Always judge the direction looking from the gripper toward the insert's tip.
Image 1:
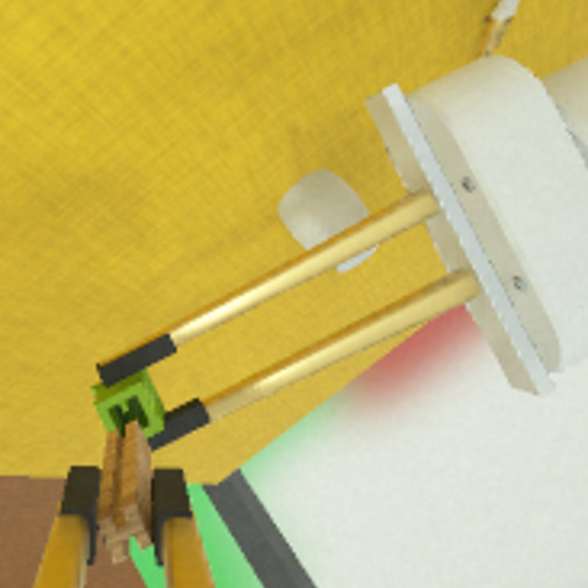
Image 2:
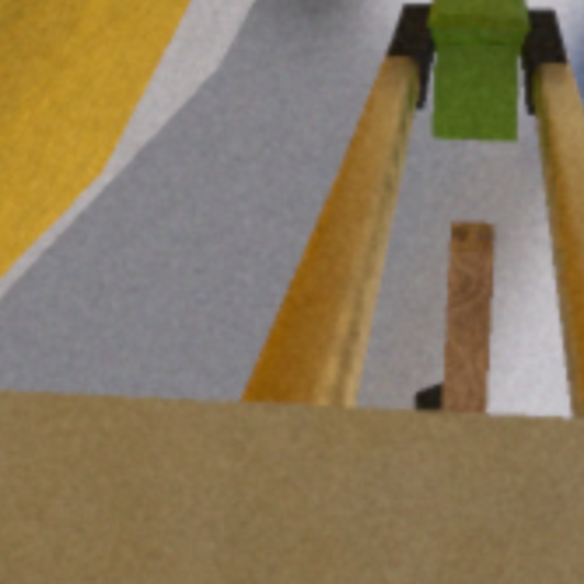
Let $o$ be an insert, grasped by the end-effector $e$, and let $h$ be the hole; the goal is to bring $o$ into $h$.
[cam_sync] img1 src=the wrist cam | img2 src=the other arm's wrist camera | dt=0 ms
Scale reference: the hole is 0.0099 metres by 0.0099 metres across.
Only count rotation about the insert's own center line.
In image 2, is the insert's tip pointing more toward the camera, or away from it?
Toward

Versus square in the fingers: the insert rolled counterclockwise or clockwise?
Counterclockwise

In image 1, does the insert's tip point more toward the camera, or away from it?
Away
